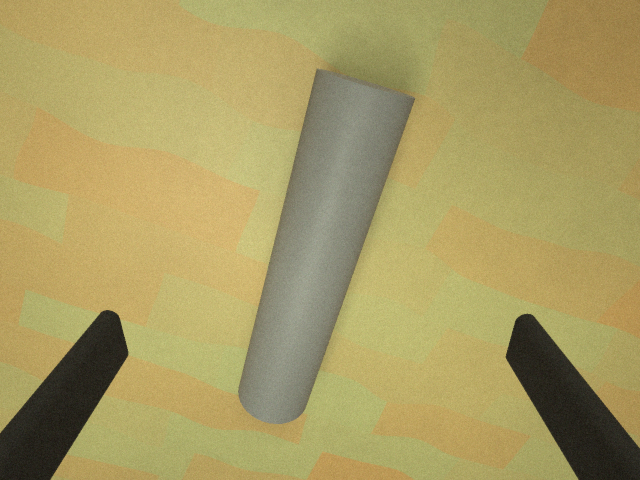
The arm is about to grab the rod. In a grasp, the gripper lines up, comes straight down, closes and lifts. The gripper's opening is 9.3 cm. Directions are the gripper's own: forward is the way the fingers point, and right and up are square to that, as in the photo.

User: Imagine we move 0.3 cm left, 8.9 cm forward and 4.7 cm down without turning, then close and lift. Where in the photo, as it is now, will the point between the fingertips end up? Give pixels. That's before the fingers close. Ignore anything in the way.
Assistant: (312, 294)

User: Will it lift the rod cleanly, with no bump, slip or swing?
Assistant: Yes.
